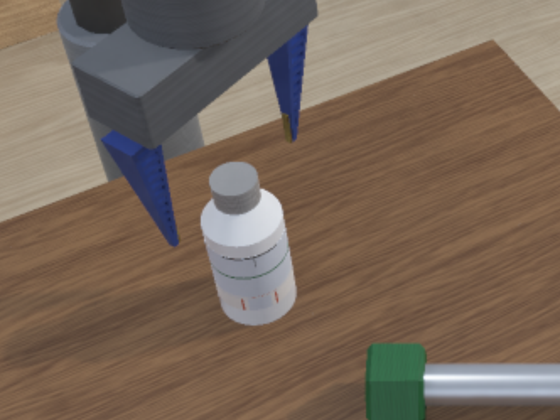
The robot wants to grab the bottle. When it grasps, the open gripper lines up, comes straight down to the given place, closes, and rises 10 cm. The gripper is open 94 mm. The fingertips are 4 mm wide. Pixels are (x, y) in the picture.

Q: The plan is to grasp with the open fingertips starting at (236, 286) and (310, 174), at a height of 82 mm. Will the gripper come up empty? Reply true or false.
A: true
